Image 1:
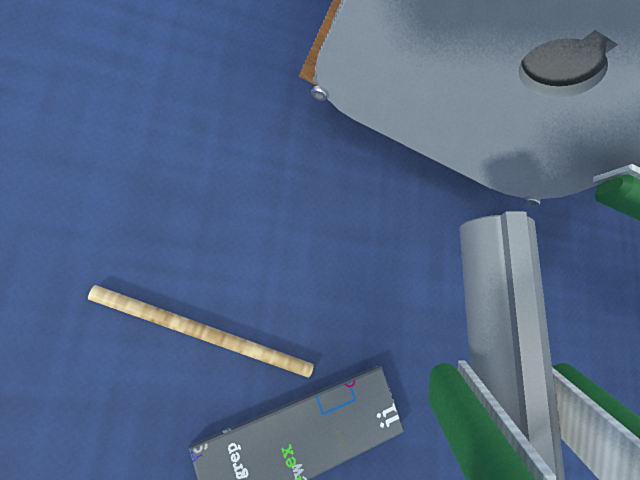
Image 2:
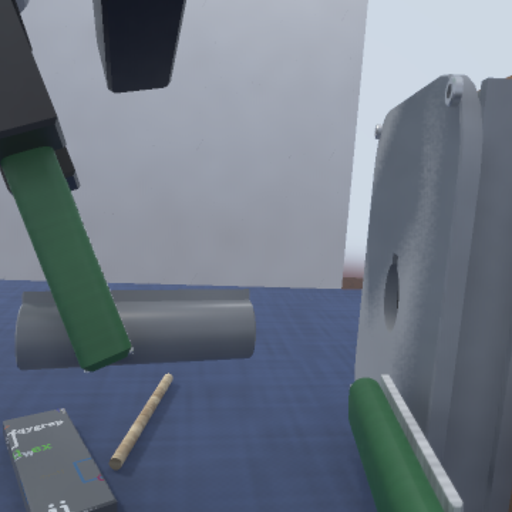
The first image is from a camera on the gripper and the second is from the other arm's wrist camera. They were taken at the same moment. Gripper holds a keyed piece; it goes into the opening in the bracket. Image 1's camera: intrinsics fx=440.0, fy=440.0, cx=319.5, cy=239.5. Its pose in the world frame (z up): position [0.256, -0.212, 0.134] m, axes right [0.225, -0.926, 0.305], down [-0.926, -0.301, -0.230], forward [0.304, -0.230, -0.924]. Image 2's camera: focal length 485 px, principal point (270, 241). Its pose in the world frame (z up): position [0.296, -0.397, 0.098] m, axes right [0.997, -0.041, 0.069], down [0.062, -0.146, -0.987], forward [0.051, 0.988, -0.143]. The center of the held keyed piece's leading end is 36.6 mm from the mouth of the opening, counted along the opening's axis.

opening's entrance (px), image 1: (561, 70)
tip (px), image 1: (495, 224)
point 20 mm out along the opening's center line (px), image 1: (548, 142)
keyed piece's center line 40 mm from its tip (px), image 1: (514, 412)
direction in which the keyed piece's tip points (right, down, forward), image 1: [0.00, -0.97, 0.23]
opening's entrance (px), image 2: (391, 297)
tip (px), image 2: (248, 328)
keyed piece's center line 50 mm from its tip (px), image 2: (45, 335)
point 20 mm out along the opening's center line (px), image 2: (314, 291)
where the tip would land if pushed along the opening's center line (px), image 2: (386, 340)
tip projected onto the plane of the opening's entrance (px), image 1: (522, 96)
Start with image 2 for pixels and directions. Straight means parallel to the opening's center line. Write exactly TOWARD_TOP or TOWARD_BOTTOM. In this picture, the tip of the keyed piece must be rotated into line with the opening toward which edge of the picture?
TOWARD_BOTTOM
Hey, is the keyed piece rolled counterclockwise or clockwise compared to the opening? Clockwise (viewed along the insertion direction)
counterclockwise
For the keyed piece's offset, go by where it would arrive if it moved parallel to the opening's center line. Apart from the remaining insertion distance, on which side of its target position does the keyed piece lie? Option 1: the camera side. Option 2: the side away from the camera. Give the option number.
2
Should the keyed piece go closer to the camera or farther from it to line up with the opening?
Closer
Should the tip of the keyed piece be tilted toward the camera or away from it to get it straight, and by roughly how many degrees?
Toward the camera, 19°
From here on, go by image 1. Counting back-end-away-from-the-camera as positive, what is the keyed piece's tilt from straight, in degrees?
12 degrees
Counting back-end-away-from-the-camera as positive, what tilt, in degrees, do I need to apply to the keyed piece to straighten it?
-12 degrees
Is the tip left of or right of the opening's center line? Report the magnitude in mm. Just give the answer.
left, 7 mm
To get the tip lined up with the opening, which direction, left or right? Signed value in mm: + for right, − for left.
7
